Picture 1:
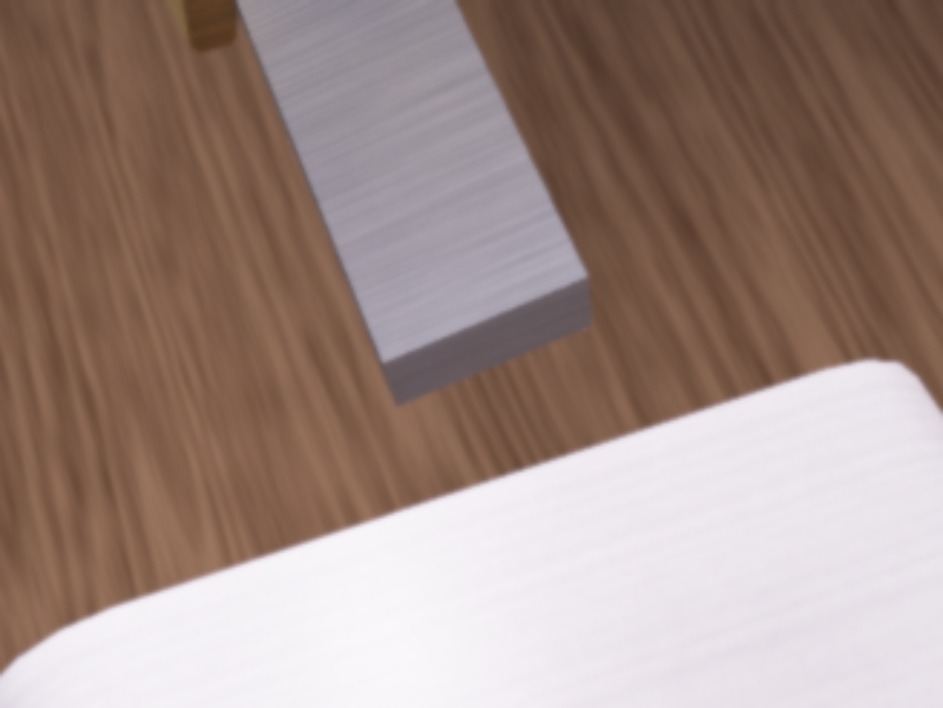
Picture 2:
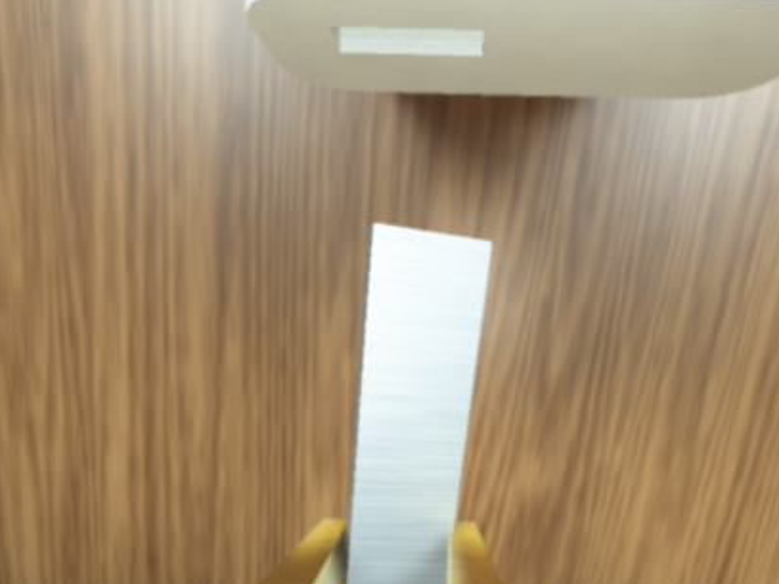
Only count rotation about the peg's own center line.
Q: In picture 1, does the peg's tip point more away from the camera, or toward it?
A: toward
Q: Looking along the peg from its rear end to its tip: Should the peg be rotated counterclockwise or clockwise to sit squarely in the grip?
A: counterclockwise
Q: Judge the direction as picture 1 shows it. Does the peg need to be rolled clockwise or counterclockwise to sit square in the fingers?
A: clockwise
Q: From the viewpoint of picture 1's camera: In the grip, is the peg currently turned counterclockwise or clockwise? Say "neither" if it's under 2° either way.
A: counterclockwise
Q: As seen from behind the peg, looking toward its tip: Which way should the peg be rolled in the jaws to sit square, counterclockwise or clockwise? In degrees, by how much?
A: 16° counterclockwise
